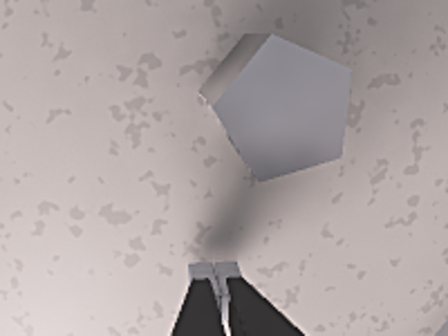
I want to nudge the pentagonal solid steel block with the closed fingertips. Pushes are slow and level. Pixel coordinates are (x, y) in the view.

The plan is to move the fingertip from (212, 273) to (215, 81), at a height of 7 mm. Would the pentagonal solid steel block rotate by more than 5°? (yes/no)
yes
